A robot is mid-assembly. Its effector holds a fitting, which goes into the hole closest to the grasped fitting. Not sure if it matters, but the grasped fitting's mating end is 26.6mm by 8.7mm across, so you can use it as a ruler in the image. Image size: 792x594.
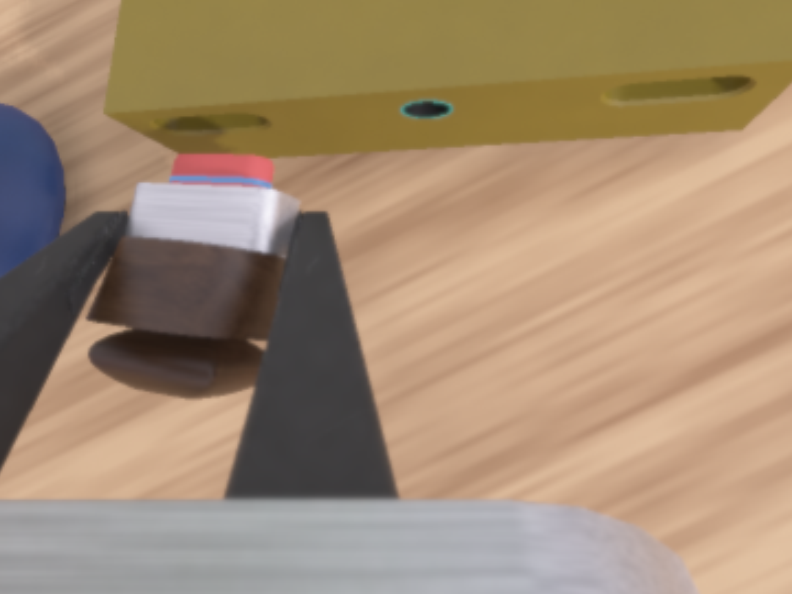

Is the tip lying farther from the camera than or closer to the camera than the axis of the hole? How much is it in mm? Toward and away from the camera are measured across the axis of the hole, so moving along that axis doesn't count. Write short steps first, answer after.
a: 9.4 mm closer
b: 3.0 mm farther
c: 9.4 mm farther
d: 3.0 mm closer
Tip at (224, 159), hole at (210, 125)
Gap along the axis ≈ 11.3 mm
Pushed straight in, it lands at (228, 114)
Its miss has a component of 12.0 px closer to the camera
Scale that way ≈ 1.27 px/mm
Offset = 12.0 / 1.27 = 9.4 mm
=> a

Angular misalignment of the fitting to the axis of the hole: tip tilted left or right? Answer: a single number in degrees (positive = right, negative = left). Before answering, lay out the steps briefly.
Tip at (224, 159)
50 mm back along its center line: (180, 383)
If it were straight, that would be at (204, 385)
The difference has a component of 24.0 px left
At about 4.88 px/mm, that's 24.0 / 4.88 = 4.9 mm
Its back end leans asin(4.9 / 50) = 6° that way, so its tip points right
=> 6

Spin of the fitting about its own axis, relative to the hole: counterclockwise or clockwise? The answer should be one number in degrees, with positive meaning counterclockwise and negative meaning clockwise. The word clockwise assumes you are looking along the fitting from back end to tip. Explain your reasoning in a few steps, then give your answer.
Across its tip, its midline runs from (182, 158) to (269, 159)
Matched to the hole, that would run from (177, 156) to (273, 161)
So it's rolled about 8° counterclockwise
=> 8

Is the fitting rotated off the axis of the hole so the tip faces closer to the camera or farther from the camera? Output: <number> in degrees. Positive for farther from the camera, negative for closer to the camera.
-3

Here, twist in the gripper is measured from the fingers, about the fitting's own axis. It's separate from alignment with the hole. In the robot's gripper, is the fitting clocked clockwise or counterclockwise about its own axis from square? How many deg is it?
counterclockwise, 20°

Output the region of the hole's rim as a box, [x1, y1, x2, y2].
[153, 114, 267, 134]
